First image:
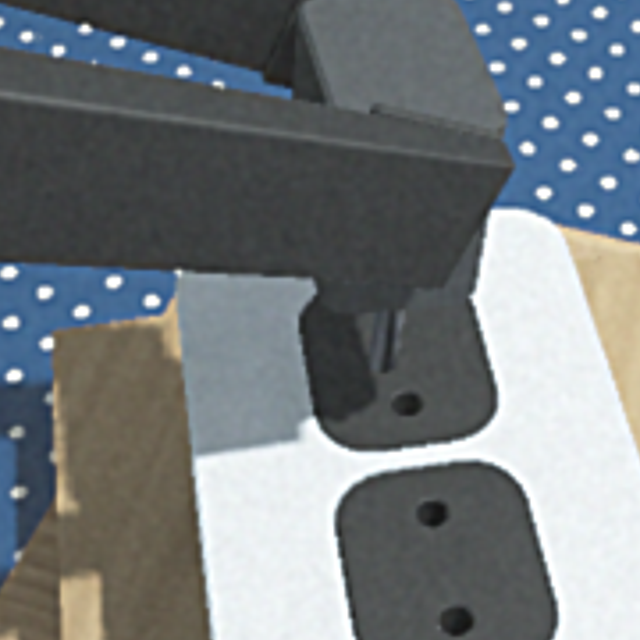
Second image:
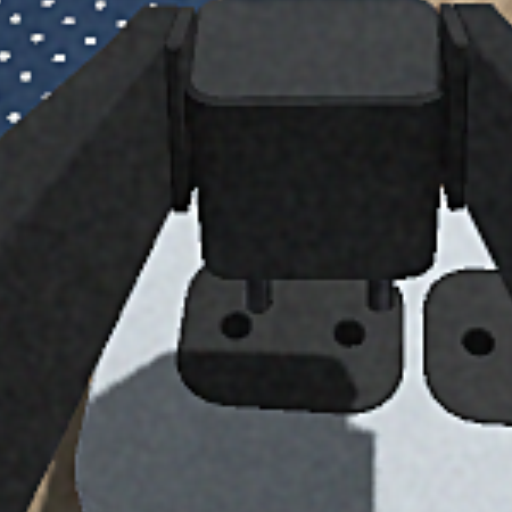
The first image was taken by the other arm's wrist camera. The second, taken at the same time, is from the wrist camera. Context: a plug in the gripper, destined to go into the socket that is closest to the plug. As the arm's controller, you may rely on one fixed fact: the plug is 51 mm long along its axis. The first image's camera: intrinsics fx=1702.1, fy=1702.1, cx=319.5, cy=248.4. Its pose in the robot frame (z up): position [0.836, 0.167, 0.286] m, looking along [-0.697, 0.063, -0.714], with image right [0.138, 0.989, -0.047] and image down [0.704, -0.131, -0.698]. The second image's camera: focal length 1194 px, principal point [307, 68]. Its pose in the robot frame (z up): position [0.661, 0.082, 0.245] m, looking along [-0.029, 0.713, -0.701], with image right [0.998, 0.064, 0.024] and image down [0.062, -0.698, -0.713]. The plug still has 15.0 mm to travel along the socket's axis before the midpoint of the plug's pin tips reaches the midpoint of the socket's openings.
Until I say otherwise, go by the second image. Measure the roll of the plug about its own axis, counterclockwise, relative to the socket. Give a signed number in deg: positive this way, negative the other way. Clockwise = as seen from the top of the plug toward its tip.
+4

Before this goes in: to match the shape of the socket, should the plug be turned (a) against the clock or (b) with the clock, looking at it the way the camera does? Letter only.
b

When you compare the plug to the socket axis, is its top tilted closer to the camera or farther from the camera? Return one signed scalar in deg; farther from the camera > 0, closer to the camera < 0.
+7

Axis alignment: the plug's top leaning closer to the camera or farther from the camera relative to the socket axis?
farther

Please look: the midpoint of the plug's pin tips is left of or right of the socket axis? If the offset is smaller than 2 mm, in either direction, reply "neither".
right

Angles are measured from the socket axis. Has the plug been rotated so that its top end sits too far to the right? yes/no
no

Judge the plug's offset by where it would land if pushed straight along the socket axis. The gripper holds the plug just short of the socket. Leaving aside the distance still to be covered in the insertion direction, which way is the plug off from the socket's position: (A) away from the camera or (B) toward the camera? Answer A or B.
B

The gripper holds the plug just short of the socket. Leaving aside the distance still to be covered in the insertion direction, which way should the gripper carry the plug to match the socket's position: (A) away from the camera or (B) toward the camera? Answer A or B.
A
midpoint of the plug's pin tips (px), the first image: [368, 321]
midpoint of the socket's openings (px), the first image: [396, 358]
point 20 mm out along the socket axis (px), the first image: [394, 275]
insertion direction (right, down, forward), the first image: [0.05, 0.70, 0.71]
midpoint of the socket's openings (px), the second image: [292, 329]
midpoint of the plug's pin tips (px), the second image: [319, 304]
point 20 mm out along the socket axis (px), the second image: [294, 257]
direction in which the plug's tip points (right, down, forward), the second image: [0.01, 0.79, 0.61]
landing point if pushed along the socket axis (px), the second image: [316, 356]
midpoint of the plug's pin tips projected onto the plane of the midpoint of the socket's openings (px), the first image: [371, 382]

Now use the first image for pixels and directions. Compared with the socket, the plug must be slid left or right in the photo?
Right
